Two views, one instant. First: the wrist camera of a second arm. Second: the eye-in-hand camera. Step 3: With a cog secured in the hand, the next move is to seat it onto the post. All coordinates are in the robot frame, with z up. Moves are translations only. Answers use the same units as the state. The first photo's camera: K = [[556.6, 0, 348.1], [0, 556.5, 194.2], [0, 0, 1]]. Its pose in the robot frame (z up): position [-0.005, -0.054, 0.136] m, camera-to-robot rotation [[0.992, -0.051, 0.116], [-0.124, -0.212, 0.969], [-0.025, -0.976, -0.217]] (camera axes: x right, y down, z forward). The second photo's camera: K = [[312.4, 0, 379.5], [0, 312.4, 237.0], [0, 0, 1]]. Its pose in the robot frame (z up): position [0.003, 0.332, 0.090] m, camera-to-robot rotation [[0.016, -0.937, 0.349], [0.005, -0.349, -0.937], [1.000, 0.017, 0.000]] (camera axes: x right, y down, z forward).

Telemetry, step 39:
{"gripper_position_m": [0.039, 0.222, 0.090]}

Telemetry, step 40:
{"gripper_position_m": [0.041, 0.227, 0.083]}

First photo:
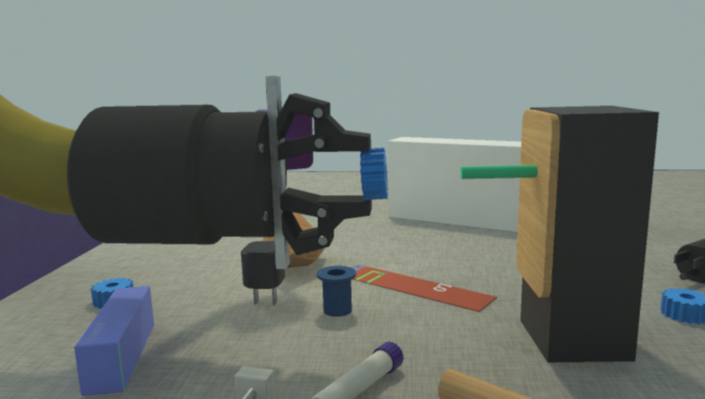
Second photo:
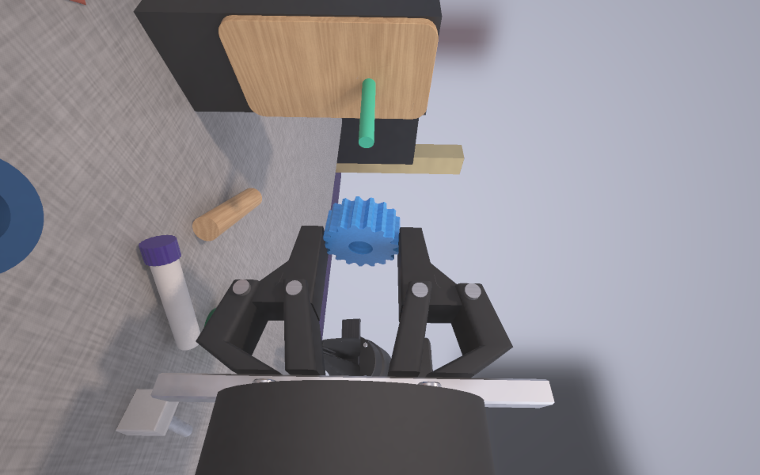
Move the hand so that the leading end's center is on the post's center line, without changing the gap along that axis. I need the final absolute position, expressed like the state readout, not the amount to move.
[0.041, 0.227, 0.082]

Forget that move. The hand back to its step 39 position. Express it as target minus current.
[-0.002, -0.005, 0.007]
